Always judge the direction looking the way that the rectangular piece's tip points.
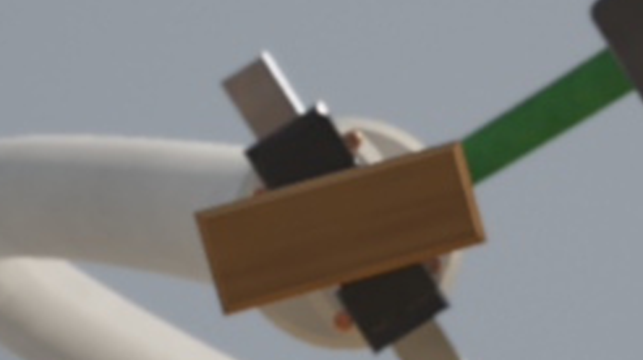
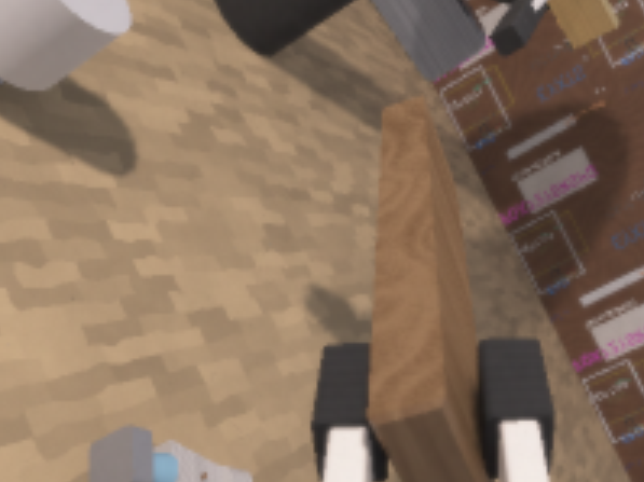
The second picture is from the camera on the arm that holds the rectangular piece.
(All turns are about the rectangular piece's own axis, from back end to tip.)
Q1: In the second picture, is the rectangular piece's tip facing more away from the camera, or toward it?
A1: away
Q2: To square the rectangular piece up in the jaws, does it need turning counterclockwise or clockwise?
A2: clockwise
